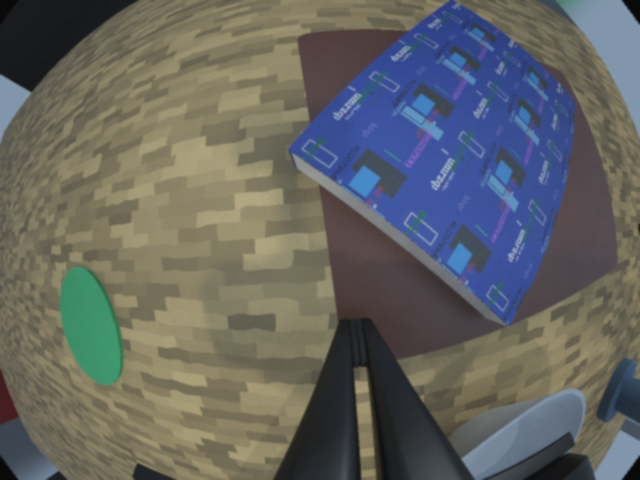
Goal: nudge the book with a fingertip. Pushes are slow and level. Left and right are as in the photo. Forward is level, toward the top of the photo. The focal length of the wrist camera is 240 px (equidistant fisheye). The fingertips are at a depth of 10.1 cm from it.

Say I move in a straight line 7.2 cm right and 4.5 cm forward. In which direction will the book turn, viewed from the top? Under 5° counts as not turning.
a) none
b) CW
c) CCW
c
